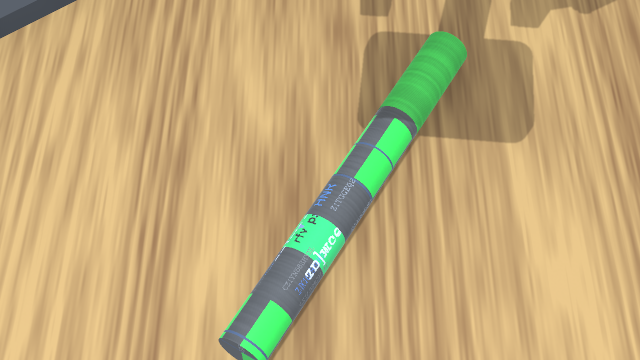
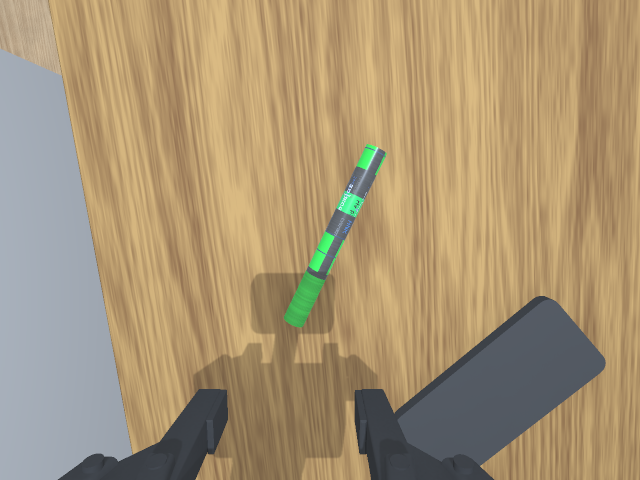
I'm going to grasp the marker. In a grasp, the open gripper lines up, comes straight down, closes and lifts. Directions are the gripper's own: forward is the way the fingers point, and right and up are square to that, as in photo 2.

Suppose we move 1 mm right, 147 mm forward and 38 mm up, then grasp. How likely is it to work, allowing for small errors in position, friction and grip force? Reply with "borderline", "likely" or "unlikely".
unlikely

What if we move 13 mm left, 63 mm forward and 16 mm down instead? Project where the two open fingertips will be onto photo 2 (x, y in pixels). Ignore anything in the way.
(234, 360) and (317, 360)

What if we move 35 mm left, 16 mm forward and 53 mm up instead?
(138, 244) and (256, 244)

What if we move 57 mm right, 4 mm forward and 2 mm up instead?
(393, 392) and (516, 393)

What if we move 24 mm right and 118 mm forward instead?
(308, 298) and (373, 298)

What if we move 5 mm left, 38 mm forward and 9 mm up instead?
(237, 334) and (334, 334)

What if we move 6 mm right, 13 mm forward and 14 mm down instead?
(253, 415) and (365, 416)
